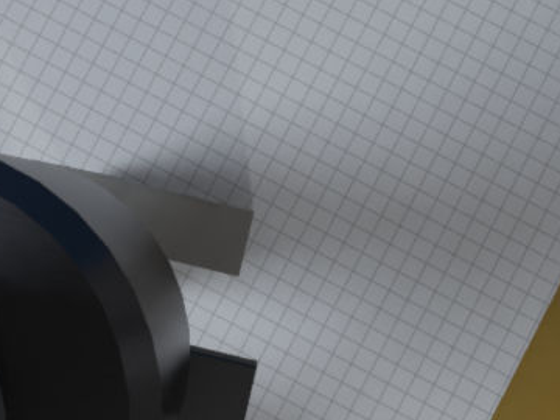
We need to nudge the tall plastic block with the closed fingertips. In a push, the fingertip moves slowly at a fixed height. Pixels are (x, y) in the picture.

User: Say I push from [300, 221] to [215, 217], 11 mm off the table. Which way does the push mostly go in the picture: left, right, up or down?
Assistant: left

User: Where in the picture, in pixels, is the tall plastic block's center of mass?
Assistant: [155, 215]

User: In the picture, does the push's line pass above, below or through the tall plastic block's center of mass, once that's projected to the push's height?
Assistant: Through it

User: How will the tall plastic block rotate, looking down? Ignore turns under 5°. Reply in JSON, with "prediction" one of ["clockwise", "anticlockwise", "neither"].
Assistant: {"prediction": "neither"}
